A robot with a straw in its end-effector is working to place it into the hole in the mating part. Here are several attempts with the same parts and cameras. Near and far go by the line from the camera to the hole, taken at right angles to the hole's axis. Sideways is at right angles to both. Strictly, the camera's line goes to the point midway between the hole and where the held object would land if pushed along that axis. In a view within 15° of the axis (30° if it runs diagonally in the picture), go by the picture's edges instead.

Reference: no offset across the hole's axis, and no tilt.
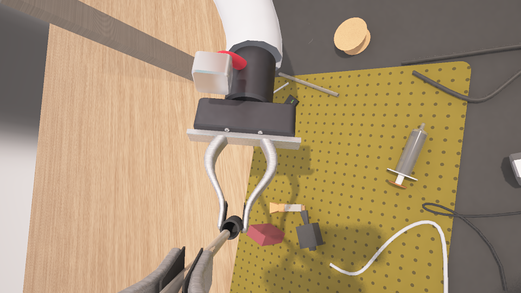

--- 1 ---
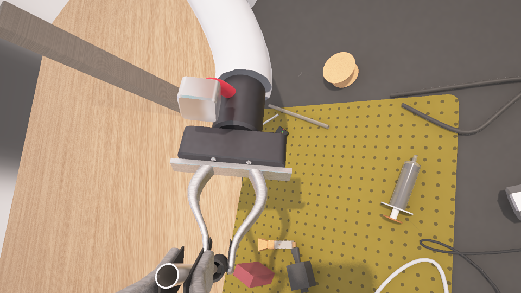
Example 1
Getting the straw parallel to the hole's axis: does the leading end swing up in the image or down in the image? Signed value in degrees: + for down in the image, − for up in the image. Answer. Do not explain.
-7.5
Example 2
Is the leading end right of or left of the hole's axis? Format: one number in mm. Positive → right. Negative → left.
0.1
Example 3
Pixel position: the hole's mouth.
[213, 270]
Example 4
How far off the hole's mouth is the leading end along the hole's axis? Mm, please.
Unclear when looking along the axis: roughly 0 to 10 mm. A side view would help.

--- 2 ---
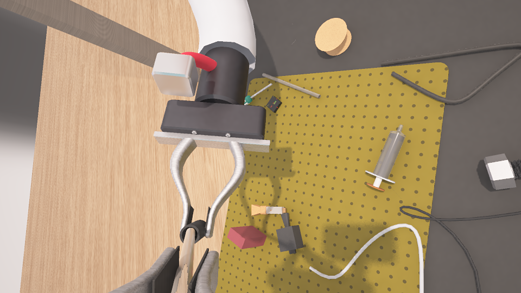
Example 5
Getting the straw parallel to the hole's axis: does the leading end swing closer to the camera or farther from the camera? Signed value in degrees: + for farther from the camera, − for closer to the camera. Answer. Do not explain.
-11.2
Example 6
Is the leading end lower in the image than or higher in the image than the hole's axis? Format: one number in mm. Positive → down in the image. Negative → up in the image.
-1.4
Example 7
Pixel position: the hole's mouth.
[189, 235]
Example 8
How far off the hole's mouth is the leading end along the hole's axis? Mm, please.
Unclear from this far: roughly 1 to 27 mm. A closer look would help.

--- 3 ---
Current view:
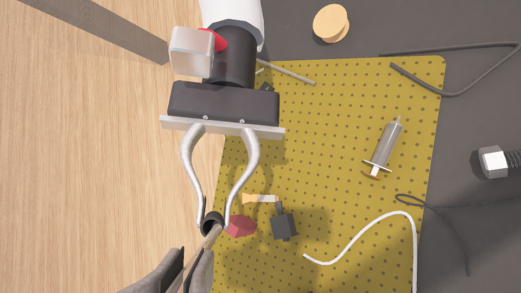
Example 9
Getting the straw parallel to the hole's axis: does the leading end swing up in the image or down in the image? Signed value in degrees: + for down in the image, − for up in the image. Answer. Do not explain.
-0.2
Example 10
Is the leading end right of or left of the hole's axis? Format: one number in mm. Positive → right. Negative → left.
4.8
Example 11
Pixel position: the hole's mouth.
[211, 228]
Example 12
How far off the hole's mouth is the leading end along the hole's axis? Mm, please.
Unclear when looking along the axis: roughly 0 to 7 mm. A side view would help.

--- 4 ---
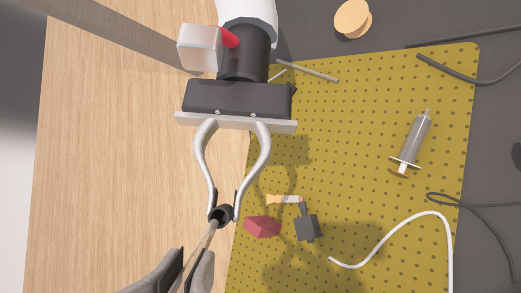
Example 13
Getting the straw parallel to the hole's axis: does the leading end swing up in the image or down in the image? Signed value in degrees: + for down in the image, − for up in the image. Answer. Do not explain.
3.7
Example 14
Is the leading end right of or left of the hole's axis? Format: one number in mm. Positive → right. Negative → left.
-2.8
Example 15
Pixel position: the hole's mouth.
[218, 217]
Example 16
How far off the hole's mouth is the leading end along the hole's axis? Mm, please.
Unclear when looking along the axis: roughly 0 to 7 mm. A side view would help.

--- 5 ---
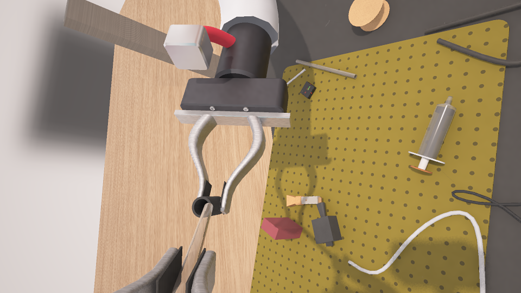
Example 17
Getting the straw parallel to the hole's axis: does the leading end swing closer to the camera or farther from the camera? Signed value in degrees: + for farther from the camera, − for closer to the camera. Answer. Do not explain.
-15.5
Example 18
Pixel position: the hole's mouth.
[201, 207]
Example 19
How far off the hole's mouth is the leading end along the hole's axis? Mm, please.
6.4 mm

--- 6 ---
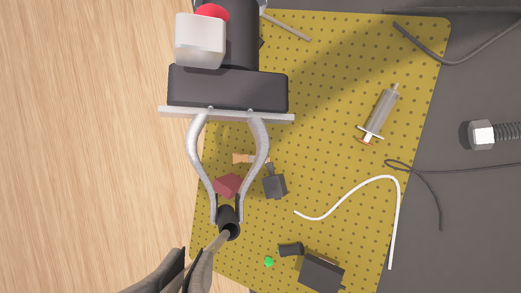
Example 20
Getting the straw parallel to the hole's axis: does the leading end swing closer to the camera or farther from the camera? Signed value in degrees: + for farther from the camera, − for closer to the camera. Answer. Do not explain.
-20.1
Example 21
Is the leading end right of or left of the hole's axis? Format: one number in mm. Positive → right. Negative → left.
-3.5
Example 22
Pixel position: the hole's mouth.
[229, 230]
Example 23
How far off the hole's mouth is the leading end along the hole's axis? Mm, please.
2.6 mm

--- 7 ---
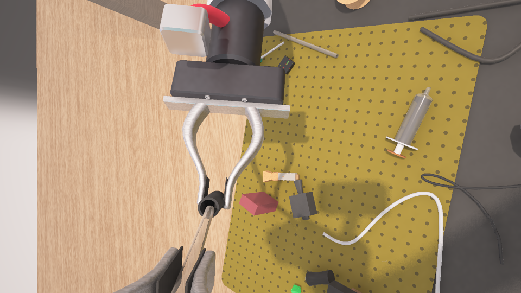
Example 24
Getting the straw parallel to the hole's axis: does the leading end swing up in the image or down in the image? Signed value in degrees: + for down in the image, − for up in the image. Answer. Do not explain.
2.9
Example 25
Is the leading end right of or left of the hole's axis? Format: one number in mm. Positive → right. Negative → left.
1.8
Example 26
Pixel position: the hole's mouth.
[208, 207]
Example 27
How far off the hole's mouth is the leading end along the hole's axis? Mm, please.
Unclear from this far: roughly 0 to 9 mm. A closer look would help.
